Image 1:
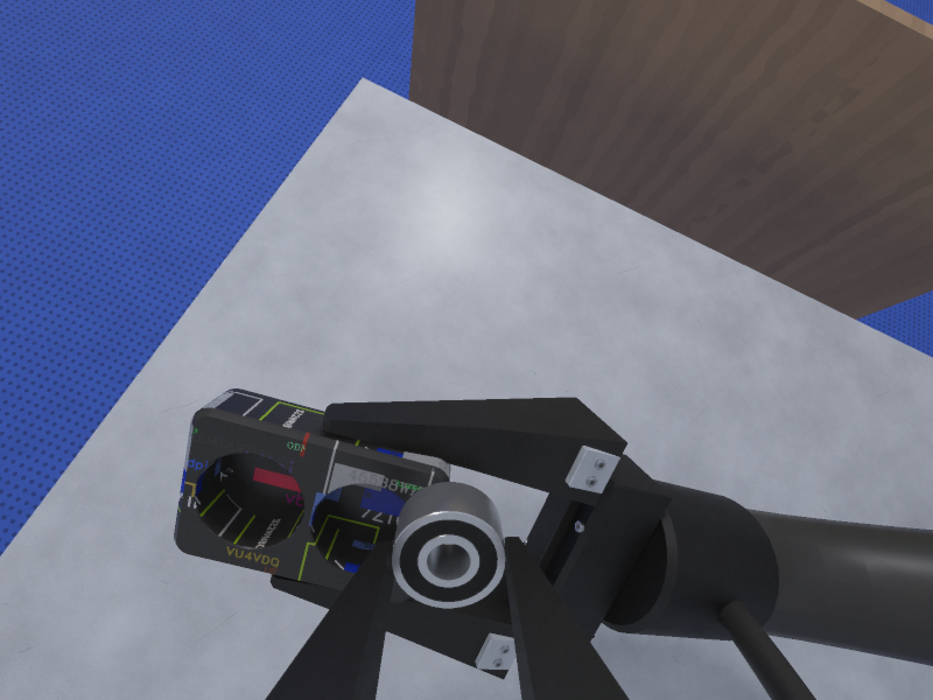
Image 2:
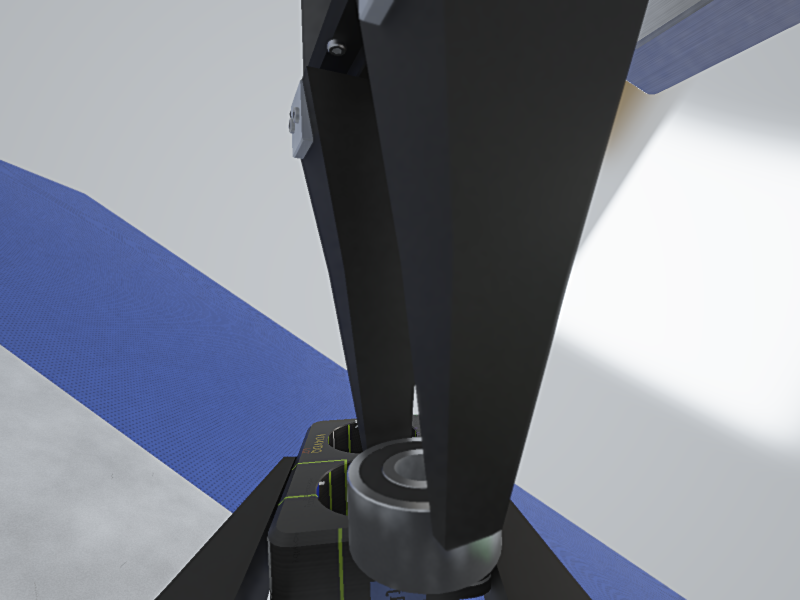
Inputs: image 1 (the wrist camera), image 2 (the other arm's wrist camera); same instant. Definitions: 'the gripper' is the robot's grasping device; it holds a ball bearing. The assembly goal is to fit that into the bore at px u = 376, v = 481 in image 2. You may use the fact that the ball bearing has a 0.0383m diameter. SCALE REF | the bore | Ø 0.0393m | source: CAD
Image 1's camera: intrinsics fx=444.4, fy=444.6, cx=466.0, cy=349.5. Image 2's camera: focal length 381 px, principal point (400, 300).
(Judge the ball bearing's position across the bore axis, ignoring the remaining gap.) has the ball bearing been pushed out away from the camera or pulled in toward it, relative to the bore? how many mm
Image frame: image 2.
pulled in toward the camera, 29 mm
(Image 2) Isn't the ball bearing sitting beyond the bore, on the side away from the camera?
No
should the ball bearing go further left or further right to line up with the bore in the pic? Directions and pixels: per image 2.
further left
